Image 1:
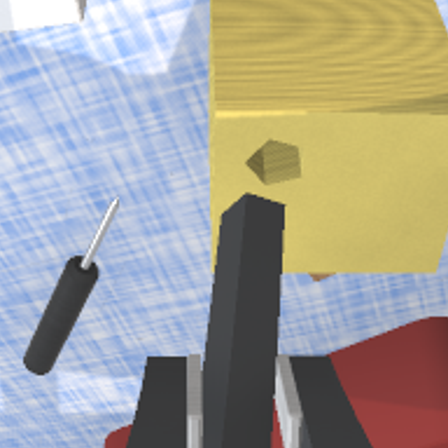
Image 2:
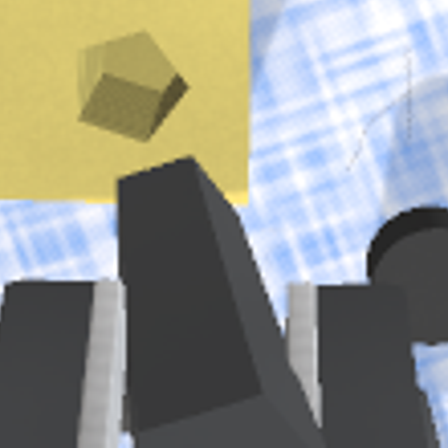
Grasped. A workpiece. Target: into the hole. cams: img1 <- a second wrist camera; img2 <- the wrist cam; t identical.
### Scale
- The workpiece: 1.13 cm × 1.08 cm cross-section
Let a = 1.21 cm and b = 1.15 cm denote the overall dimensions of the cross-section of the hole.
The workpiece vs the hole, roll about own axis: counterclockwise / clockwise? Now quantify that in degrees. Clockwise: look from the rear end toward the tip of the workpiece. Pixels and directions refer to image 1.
0°
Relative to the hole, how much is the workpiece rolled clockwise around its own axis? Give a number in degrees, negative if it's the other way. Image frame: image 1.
0
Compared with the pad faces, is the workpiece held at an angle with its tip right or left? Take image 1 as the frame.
Right
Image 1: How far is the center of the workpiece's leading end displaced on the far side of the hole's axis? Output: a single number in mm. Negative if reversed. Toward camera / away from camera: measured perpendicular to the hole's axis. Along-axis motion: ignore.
-8.1
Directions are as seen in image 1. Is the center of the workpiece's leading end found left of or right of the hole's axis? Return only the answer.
Left
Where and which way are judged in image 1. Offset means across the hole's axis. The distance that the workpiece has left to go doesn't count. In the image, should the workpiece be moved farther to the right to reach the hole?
Yes
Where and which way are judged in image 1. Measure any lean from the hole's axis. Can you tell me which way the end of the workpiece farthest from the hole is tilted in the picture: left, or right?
Left
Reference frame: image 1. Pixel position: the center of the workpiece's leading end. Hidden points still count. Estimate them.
(255, 217)
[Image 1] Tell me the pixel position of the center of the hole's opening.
(277, 162)
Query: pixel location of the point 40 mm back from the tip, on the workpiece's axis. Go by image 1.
(238, 415)
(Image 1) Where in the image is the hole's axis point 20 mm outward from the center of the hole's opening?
(284, 237)
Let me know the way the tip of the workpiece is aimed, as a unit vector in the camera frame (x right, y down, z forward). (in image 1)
[0.11, -0.73, 0.68]
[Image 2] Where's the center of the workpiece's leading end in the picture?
(171, 215)
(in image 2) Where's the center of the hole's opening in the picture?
(126, 86)
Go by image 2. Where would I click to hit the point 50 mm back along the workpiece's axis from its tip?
(217, 433)
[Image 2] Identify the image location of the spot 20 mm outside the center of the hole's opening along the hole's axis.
(108, 128)
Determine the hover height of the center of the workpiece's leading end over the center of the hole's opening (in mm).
22.4 mm
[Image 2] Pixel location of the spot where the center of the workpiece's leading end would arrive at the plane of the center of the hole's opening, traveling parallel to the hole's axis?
(183, 156)
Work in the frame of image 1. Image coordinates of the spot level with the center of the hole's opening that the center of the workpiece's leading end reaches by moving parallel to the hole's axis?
(249, 133)
